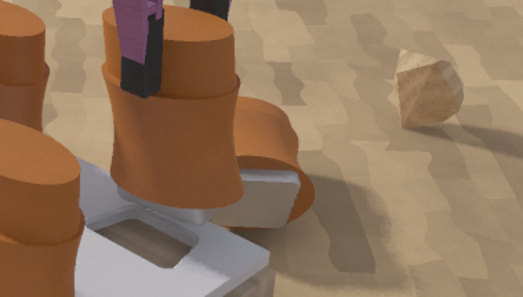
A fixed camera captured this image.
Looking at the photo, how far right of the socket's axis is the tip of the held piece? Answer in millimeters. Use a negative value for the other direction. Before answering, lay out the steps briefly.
Bottom at (176, 199), socket at (145, 232)
Gap along the axis ≈ 8.4 mm
Pushed straight in, it lands at (174, 222)
Its miss has a component of 28.5 px right
Scale that way ≈ 3.26 px/mm
Offset = 28.5 / 3.26 = 8.7 mm
Final answer: 8.7
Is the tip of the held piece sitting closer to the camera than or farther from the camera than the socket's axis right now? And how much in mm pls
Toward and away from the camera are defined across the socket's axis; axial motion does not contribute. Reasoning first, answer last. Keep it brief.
Bottom at (176, 199), socket at (145, 232)
Gap along the axis ≈ 8.4 mm
Pushed straight in, it lands at (174, 222)
Its miss has a component of 13.0 px farther from the camera
Scale that way ≈ 1.77 px/mm
Offset = 13.0 / 1.77 = 7.3 mm
Final answer: 7.3 mm farther
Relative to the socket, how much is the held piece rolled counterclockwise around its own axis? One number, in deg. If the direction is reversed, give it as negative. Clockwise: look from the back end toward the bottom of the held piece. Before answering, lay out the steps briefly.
Across its bottom, its midline runs from (137, 185) to (217, 214)
Matched to the socket, that would run from (138, 184) to (216, 214)
So it's rolled about 2° counterclockwise
Final answer: 2
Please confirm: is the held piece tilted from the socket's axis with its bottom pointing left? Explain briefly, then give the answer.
Bottom at (176, 199)
50 mm back along its center line: (167, 50)
If it were straight, that would be at (186, 52)
The difference has a component of 18.7 px left
At about 3.46 px/mm, that's 18.7 / 3.46 = 5.4 mm
Its back end leans asin(5.4 / 50) = 6° that way, so its bottom points right
Final answer: No
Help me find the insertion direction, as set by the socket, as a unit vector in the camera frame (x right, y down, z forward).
[0.01, 0.91, 0.41]
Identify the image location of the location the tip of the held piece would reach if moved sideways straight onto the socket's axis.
(146, 209)
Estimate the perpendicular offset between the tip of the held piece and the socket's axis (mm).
11.4
